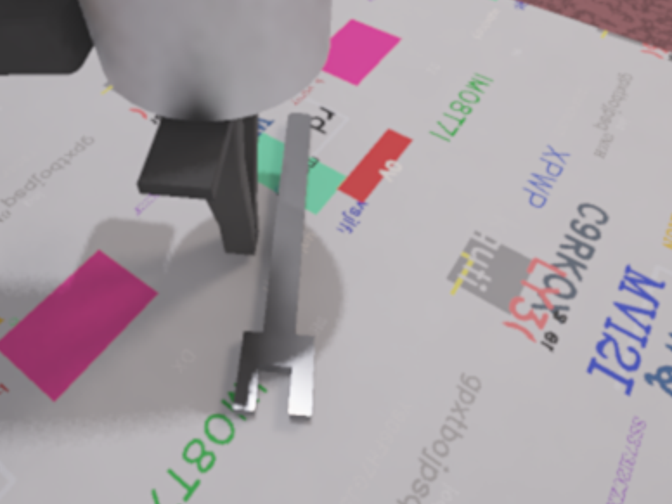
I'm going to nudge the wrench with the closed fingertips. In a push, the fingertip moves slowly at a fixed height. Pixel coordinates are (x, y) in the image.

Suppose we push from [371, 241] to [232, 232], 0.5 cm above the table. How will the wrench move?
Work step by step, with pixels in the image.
In the image, it goes mostly left.
The center of mass is at [287, 250].
The push's line passes above the center of mass.
Pushing left, above the center of mass, turns it counterclockwise.
Answer: It slides, and turns counterclockwise by about 20° (seen from above).
